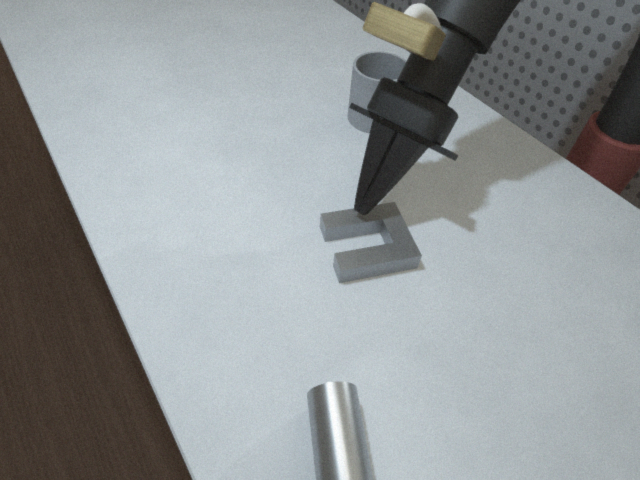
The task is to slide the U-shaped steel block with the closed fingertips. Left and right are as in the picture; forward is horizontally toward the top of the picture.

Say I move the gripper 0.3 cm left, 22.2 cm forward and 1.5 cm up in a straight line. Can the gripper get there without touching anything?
No.
